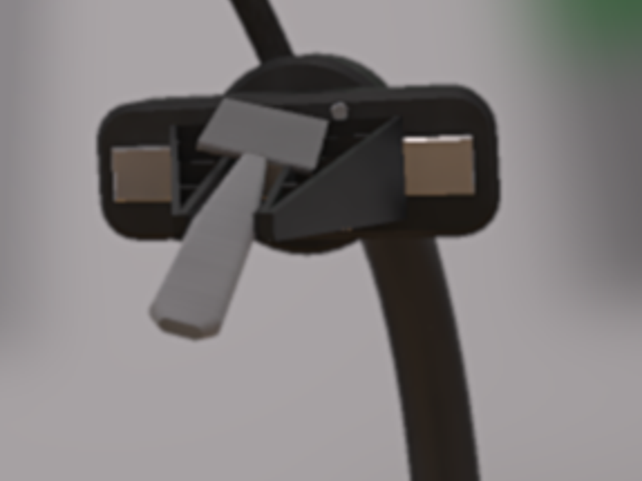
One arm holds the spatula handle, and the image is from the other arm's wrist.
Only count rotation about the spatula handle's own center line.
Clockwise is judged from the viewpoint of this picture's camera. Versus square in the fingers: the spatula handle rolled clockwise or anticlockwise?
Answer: clockwise
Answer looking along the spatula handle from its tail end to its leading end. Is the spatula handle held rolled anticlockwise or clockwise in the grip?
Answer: anticlockwise
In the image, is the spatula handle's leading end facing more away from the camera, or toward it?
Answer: toward
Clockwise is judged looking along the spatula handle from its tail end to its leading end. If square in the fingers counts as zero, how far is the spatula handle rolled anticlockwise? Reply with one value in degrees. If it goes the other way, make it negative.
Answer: 16
